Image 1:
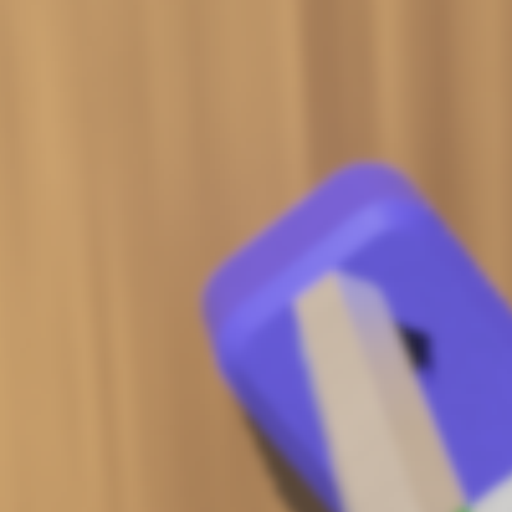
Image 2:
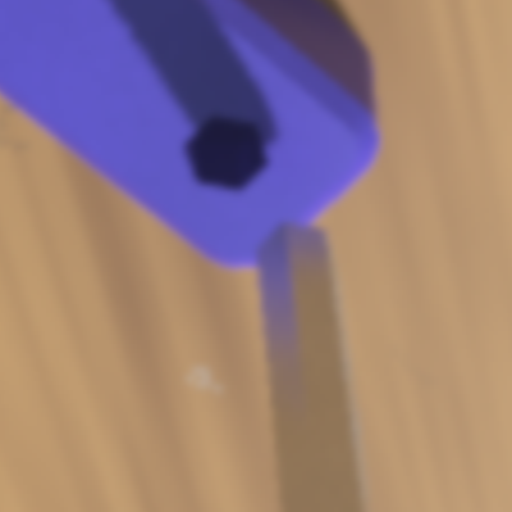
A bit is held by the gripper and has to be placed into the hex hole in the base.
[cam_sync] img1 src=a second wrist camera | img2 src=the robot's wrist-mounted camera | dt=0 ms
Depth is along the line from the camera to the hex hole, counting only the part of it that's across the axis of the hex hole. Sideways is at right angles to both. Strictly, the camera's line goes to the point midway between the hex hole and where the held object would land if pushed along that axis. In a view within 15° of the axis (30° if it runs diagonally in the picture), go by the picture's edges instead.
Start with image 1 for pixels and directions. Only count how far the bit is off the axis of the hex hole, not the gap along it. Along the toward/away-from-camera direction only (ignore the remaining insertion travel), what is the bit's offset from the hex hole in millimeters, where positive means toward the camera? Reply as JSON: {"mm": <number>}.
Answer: {"mm": 7.6}

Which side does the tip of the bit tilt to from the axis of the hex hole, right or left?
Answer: Right

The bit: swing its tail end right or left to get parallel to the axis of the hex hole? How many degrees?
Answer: Right, 2°

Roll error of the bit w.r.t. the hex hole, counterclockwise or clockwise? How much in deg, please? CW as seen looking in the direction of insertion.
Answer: Clockwise, 1°

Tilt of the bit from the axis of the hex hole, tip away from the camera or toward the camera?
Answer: Away
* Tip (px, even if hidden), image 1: [338, 315]
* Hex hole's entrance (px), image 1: [389, 365]
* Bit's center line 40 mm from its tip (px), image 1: [391, 473]
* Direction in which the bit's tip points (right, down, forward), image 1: [0.06, -0.34, 0.94]
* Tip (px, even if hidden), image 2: [296, 253]
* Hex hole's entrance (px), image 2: [225, 153]
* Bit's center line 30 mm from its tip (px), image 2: [320, 460]
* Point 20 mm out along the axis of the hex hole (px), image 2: [223, 275]
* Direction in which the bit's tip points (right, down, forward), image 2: [-0.09, -0.67, 0.74]
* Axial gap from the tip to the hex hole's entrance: 7.6 mm
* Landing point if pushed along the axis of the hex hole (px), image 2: [295, 208]
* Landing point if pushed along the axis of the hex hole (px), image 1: [325, 289]
